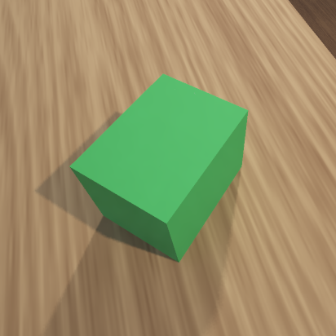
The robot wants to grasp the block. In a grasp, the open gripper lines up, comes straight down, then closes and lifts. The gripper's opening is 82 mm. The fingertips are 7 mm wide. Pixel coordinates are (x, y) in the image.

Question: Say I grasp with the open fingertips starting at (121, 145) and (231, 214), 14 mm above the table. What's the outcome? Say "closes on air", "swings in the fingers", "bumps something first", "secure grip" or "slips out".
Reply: secure grip
